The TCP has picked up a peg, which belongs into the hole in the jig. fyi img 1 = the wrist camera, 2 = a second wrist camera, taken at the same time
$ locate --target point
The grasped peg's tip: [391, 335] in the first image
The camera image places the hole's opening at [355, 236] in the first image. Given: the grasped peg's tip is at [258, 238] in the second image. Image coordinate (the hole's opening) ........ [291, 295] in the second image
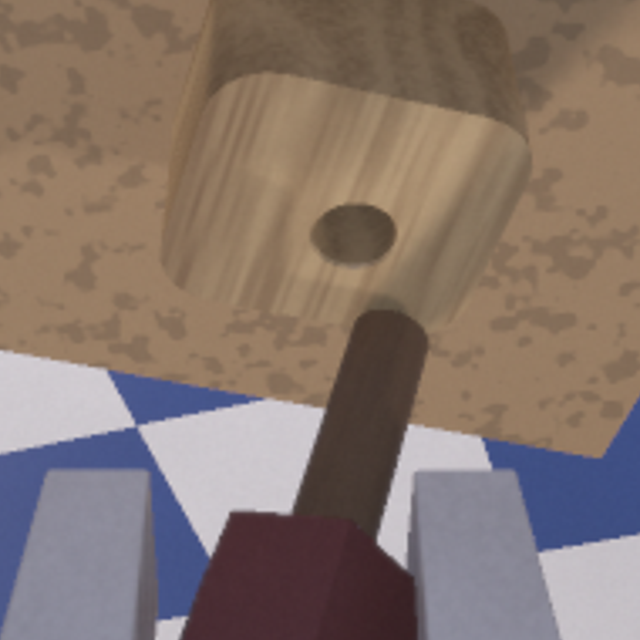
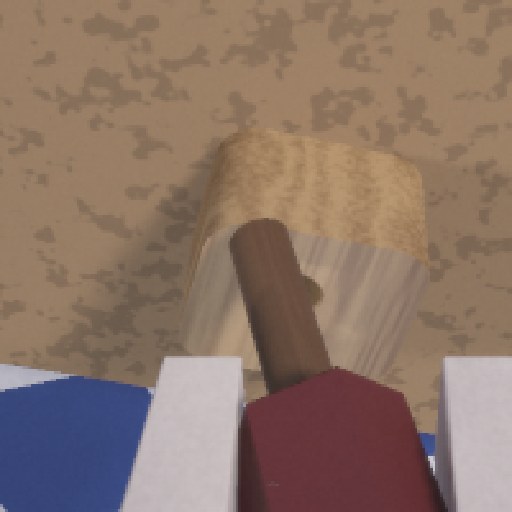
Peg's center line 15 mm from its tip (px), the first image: [348, 477]
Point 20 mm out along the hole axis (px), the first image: [365, 437]
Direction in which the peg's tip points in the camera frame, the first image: [0.27, -0.54, 0.80]
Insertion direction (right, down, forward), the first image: [-0.01, -0.56, 0.83]
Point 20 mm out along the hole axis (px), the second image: [283, 450]
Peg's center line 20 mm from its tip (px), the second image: [302, 388]
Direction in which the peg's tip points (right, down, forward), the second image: [-0.28, -0.55, 0.79]
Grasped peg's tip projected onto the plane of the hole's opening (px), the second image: [258, 231]
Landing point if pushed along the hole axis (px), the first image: [390, 326]
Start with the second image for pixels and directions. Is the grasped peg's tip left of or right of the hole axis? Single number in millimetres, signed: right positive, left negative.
-4
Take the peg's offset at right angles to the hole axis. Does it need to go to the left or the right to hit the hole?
right
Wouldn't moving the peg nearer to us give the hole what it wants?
No
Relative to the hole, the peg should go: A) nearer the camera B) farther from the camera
B
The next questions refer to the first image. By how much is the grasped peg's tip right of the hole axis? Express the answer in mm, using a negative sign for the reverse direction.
+2
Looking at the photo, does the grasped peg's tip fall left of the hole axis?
No
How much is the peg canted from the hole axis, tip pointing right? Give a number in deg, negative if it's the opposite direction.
+16.0
